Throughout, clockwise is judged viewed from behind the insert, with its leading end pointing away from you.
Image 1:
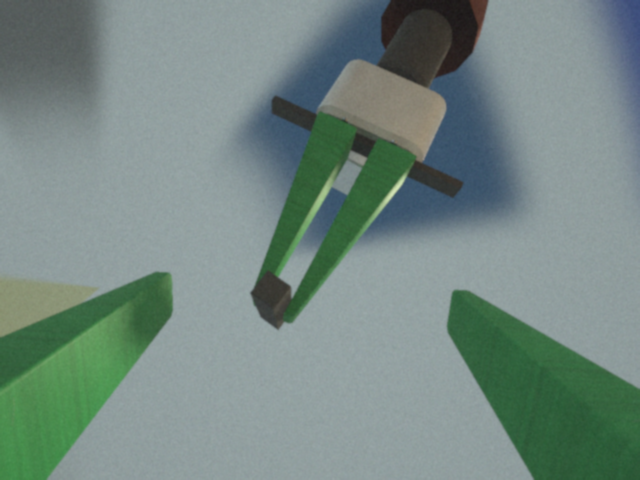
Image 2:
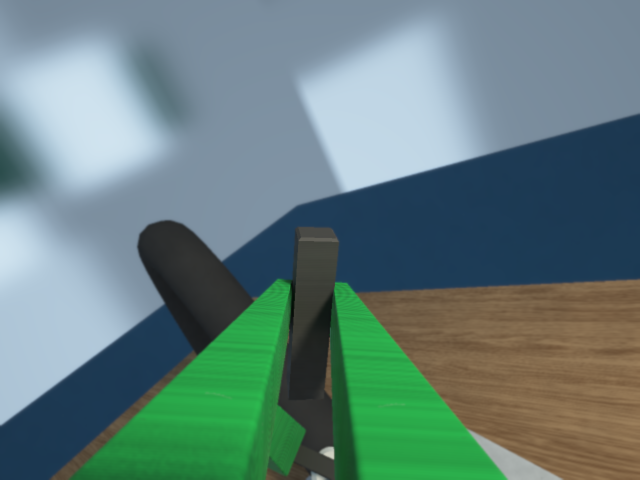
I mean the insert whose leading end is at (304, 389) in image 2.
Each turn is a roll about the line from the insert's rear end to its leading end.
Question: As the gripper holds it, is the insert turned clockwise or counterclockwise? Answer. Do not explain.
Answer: counterclockwise

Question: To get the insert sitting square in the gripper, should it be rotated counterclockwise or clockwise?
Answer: clockwise
